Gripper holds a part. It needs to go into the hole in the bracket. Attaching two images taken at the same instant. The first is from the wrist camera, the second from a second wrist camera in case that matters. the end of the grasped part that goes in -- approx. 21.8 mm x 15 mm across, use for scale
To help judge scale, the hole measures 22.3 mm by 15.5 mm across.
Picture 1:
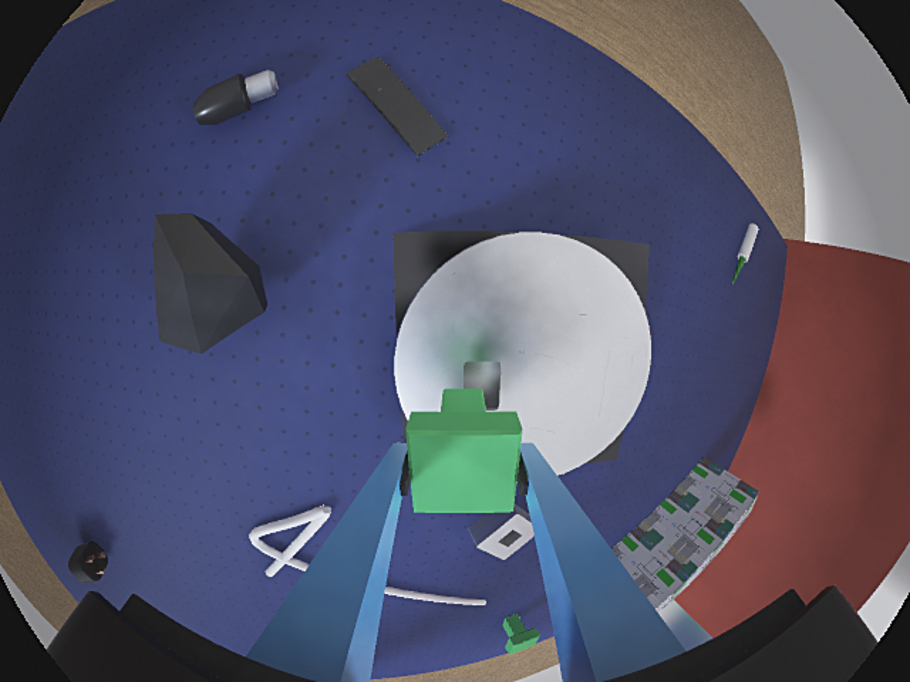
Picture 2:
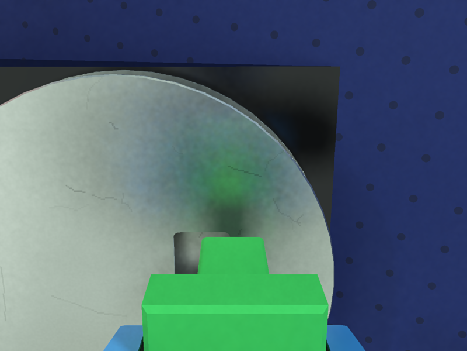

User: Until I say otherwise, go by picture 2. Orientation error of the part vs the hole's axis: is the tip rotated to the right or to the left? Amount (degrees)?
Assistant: right, 0.6 degrees

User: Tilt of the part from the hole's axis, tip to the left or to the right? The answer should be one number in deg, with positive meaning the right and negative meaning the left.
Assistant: 0.6

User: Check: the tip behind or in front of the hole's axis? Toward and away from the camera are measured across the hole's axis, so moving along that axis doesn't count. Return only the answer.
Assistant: in front

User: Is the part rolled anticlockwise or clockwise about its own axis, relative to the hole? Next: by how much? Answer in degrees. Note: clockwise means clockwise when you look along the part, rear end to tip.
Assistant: 0.0 degrees

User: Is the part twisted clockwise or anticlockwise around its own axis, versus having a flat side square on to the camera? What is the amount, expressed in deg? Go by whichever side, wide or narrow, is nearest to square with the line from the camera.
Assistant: clockwise, 1.2 degrees

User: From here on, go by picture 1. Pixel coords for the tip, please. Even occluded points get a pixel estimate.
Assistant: (462, 413)

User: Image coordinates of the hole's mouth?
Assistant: (482, 386)

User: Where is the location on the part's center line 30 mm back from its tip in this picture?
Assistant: (463, 458)

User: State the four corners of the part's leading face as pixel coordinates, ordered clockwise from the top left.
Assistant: (445, 389), (480, 389), (479, 435), (446, 435)

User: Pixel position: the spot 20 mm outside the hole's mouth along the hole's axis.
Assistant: (485, 408)

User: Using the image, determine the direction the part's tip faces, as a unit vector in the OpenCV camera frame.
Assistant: [0.00, -0.28, 0.96]

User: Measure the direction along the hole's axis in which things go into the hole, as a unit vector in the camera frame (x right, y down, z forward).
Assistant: [0.01, -0.28, 0.96]

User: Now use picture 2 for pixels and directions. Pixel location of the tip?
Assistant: (232, 276)

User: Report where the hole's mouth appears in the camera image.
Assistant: (202, 269)

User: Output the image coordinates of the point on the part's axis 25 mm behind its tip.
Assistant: (233, 337)

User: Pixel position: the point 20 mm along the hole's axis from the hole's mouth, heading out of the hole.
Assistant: (198, 309)

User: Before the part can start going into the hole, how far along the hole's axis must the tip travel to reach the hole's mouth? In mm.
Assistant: 14.0 mm

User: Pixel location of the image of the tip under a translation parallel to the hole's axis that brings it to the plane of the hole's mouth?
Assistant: (231, 251)

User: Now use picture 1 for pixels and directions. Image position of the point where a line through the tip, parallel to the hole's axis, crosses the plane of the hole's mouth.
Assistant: (462, 398)
